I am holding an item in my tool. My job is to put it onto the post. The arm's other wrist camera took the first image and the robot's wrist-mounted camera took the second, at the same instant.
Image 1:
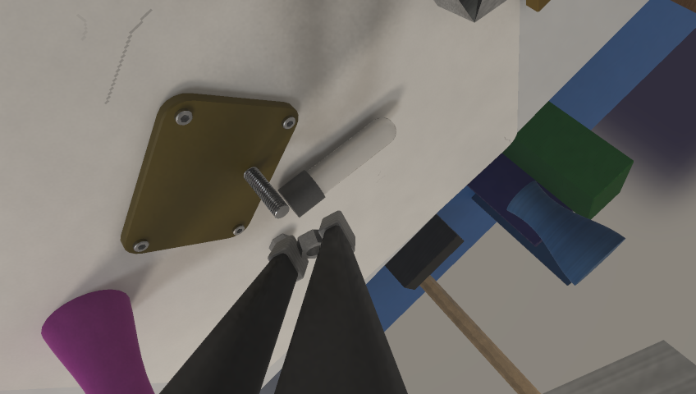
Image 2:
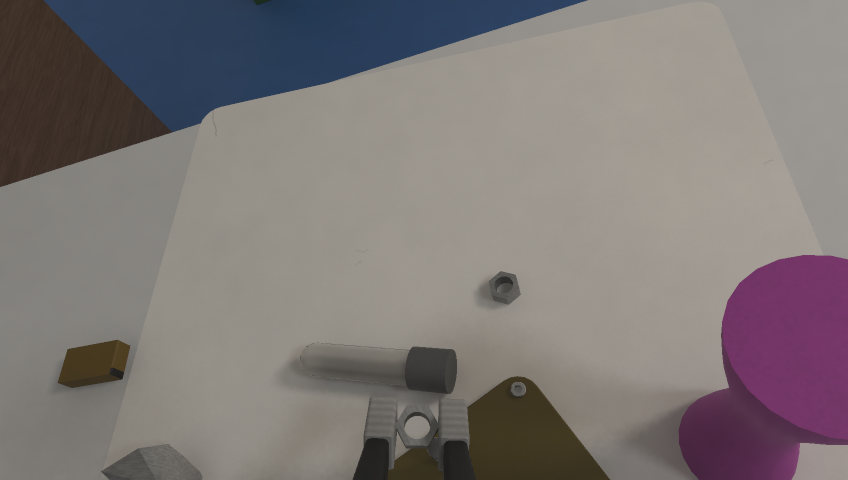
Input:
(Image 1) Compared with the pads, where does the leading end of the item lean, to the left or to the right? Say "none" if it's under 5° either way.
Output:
none
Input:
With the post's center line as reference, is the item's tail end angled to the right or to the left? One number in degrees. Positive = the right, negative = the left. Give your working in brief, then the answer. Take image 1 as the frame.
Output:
Leading end at (311, 237)
10 mm back along its center line: (321, 264)
If it were straight, that would be at (329, 259)
The difference has a component of 9.1 px to the left
At about 3.21 px/mm, that's 9.1 / 3.21 = 2.8 mm
Its tail end leans asin(2.8 / 10) = 16° that way, so its leading end points to the right
Final answer: -16
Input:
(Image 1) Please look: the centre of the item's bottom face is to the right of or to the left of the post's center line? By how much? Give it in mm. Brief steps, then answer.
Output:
Leading end at (311, 237), post at (282, 212)
Gap along the axis ≈ 12.8 mm
Pushed straight on, it lands at (289, 210)
Its miss has a component of 6.7 px to the right
Scale that way ≈ 3.01 px/mm
Offset = 6.7 / 3.01 = 2.2 mm
Final answer: 2.2 mm right
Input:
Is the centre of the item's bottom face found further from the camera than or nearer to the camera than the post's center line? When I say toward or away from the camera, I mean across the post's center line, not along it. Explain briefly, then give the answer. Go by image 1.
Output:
Image 1: leading end at (311, 237), post at (282, 212)
Image 2: leading end at (417, 428), post at (437, 447)
Let g be the gap along the axis, d the offset away from image 1's camera, and s the offset to the right in image 1
s ≈ 2.2 mm
In image 1 it looks 12.0 mm out along the axis: 0.86 g + 0.52 d = 12.0
In image 2 it looks -0.7 mm across the axis (down is positive): -0.88 d + 0.48 s = -0.7
Solving: g = 12.7 mm, d = 2.0 mm
Final answer: further
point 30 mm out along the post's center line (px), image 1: (335, 279)
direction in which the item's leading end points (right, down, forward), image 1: [-0.36, -0.80, 0.47]
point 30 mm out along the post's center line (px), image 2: (403, 421)
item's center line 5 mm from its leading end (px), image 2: (417, 425)
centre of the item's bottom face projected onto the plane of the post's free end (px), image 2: (430, 439)
